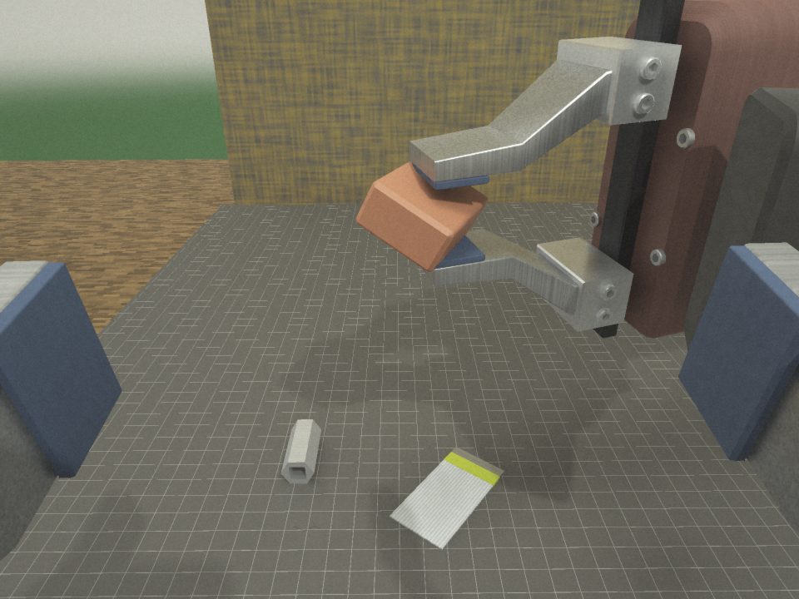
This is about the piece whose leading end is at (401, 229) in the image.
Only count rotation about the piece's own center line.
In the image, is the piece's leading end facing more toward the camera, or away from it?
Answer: Toward
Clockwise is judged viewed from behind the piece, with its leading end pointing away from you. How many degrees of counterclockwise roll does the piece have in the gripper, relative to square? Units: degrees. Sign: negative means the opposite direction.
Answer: +28
